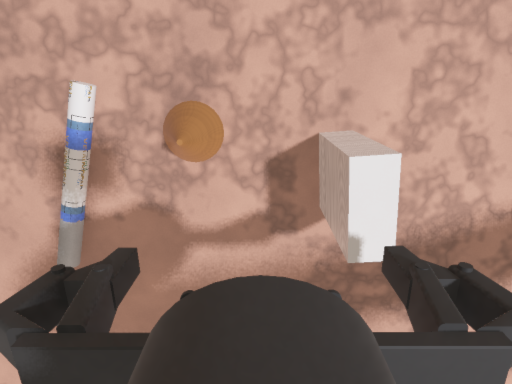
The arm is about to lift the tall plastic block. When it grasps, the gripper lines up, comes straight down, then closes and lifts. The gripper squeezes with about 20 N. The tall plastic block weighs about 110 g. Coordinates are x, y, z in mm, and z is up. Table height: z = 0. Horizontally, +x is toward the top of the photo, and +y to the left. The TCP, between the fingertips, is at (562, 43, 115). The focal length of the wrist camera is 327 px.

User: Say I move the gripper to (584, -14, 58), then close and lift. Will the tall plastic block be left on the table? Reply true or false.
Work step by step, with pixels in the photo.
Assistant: Open fingertips: (270, 175) and (452, 174)
Their height above the table: 58 mm
Way in: clear.
The fingers overlap it by 27 mm from their tips.
Width at the pads: 25 mm
Once gripped, the pads press on it head-on.
Weight: about 110 g
Center of mass: (350, 186), 12 mm horizontally from the middle of where it's gripped
The pads can hold that.
Answer: false
